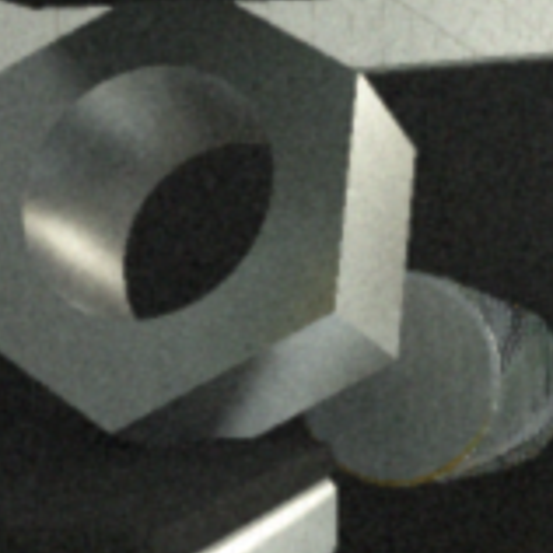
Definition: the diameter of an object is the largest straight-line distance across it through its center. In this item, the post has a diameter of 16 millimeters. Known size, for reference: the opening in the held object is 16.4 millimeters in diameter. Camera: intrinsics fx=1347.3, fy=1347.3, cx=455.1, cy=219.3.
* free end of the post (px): (394, 377)
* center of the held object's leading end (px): (230, 252)
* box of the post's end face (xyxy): [300, 278, 491, 479]
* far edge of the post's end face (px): (301, 360)
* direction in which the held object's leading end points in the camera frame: [0.22, 0.30, 0.93]
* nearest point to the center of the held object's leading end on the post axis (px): (366, 376)
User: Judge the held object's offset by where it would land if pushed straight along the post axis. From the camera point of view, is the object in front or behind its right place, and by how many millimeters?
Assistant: Behind, 11 mm
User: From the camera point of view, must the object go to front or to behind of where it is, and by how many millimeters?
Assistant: To front, 11 mm
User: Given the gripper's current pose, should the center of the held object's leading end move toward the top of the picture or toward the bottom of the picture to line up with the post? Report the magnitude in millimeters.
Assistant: 7 mm down
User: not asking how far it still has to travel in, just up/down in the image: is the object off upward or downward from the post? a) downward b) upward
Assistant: b
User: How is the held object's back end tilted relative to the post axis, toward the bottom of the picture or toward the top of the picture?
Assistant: up
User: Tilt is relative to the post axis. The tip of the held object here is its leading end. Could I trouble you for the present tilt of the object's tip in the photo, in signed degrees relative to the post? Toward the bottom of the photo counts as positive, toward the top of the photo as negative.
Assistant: +10°
